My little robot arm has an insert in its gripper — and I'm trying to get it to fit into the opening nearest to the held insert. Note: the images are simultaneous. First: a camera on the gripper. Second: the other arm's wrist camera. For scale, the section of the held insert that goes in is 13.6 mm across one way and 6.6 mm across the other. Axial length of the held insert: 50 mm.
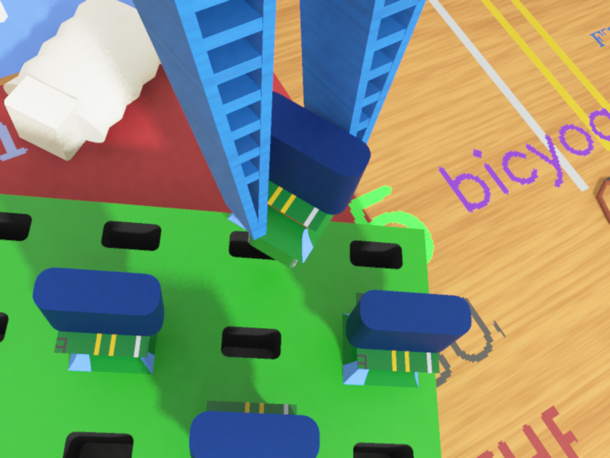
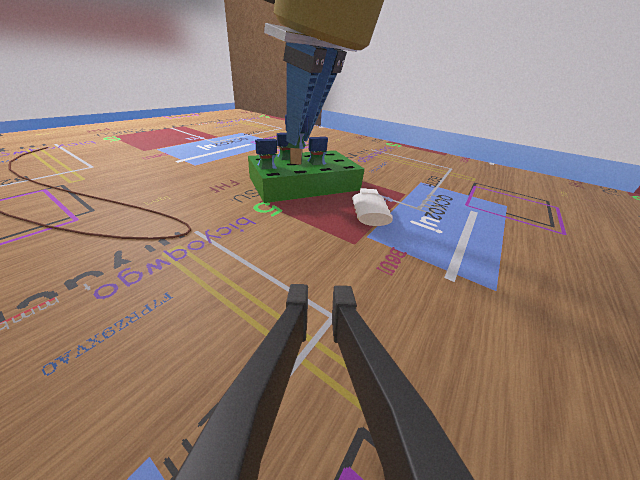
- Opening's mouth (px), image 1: (256, 245)
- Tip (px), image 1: (275, 246)
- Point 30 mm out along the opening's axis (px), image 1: (267, 190)
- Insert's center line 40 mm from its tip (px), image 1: (299, 161)
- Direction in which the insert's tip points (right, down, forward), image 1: [-0.16, 0.44, 0.88]
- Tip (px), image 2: (296, 163)
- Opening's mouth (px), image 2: (300, 171)
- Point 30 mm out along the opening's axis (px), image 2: (301, 145)
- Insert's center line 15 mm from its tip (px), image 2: (296, 150)
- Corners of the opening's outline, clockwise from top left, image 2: (293, 171), (305, 170), (307, 172), (295, 173)
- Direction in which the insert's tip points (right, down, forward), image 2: [-0.05, 0.81, 0.58]
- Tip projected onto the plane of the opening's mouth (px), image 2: (295, 170)
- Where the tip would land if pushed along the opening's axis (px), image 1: (272, 260)

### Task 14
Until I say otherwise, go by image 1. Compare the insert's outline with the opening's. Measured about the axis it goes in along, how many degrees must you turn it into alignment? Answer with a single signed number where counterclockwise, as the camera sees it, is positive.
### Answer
+29 degrees

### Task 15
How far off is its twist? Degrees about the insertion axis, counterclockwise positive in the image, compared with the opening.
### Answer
-29

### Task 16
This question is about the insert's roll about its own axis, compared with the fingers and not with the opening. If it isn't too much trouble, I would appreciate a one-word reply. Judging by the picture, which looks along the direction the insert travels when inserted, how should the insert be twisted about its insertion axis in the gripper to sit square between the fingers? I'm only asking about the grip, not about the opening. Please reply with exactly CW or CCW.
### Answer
CW

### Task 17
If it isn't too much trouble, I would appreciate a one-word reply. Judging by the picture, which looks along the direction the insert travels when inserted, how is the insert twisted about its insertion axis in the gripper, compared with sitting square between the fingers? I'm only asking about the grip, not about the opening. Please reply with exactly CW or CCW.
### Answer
CCW

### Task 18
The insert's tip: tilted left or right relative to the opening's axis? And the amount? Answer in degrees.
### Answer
Left, 1°

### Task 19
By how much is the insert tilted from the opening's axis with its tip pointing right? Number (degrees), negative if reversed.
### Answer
-1

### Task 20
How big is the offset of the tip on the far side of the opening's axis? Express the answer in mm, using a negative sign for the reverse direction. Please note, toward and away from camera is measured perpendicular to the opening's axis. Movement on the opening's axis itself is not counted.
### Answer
-3.4

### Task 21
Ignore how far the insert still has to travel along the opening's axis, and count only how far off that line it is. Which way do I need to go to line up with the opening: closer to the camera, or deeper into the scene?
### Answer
Deeper into the scene.

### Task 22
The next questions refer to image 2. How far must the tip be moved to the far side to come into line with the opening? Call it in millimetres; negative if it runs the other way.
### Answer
-2.3
